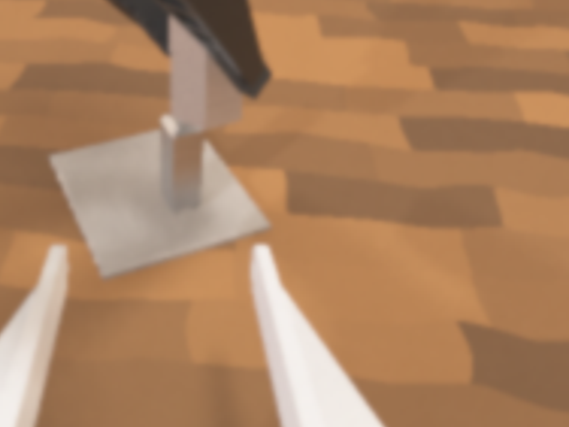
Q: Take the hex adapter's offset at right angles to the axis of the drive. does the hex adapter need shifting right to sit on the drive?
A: no
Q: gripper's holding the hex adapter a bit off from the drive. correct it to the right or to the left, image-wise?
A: to the left
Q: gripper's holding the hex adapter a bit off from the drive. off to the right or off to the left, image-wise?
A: to the right
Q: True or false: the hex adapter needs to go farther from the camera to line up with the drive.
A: True
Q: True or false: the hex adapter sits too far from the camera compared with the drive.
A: False
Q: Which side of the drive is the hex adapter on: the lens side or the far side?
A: the lens side
